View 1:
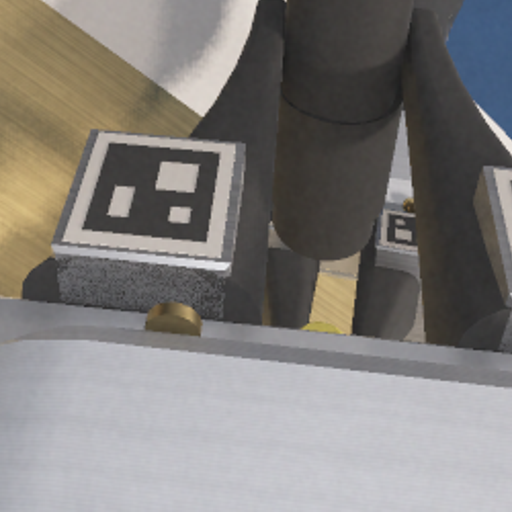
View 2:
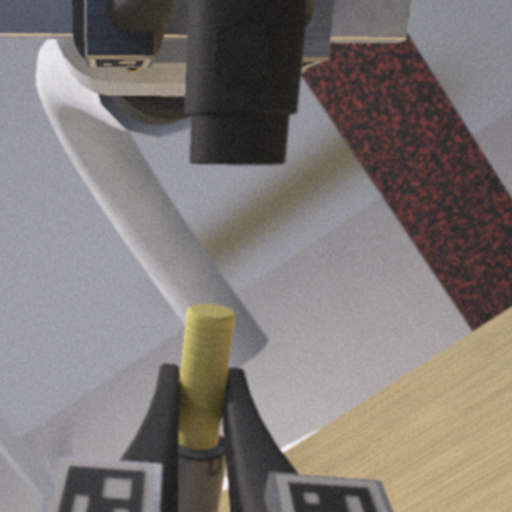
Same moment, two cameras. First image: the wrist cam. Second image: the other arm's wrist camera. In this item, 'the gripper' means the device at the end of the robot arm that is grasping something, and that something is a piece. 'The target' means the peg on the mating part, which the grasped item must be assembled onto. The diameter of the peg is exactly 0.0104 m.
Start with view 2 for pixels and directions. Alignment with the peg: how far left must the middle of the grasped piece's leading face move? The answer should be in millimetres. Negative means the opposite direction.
1
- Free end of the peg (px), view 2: (211, 310)
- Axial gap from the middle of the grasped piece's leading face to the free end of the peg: 30 mm
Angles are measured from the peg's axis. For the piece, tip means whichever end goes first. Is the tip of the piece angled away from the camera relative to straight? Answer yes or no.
no
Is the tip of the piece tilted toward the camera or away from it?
toward
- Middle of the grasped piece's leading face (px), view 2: (236, 164)
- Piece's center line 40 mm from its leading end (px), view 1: (344, 43)
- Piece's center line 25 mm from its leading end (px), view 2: (246, 15)
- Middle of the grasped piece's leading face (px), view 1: (321, 221)
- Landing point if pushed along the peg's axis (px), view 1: (315, 333)
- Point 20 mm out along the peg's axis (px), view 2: (222, 215)
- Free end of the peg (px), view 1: (320, 341)
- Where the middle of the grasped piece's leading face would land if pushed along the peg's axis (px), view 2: (217, 313)
